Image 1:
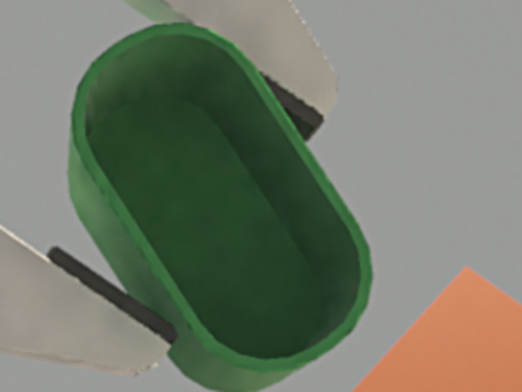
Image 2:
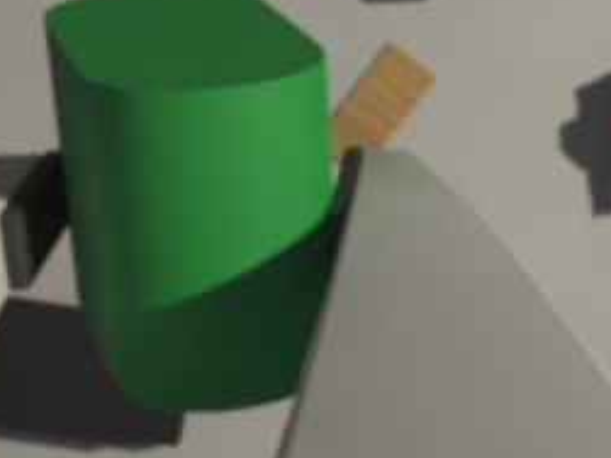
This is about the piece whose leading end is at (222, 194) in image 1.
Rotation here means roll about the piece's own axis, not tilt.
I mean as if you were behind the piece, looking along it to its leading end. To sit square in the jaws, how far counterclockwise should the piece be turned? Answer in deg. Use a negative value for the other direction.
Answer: -23
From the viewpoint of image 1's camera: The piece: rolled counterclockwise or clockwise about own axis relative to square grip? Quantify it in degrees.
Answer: Clockwise, 23°
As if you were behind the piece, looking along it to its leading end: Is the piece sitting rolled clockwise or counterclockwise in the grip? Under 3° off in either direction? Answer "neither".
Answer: Counterclockwise
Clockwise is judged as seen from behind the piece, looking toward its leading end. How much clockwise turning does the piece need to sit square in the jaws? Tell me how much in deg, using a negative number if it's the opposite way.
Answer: 23
